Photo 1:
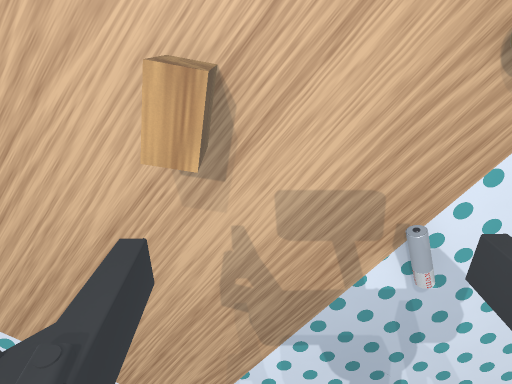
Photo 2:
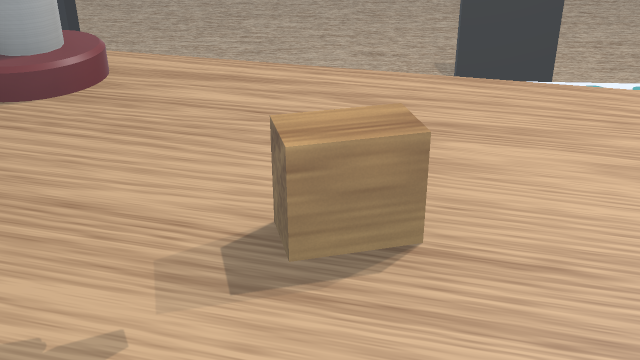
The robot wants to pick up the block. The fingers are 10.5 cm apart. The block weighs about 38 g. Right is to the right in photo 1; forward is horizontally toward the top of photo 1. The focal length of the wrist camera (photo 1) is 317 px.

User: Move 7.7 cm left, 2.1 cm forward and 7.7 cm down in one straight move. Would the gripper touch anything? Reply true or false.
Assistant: false

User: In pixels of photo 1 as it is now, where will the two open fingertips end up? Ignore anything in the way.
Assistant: (35, 134) and (242, 133)
